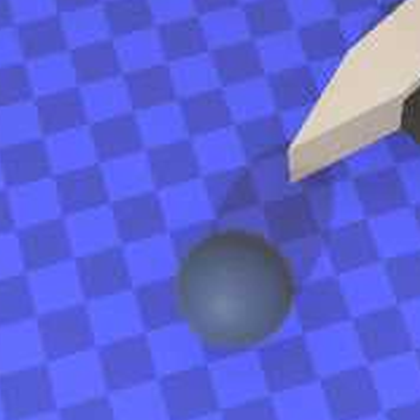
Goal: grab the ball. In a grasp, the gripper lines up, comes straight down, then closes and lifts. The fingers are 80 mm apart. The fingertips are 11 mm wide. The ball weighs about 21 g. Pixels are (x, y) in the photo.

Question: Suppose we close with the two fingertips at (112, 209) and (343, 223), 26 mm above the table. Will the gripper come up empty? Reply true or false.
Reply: true
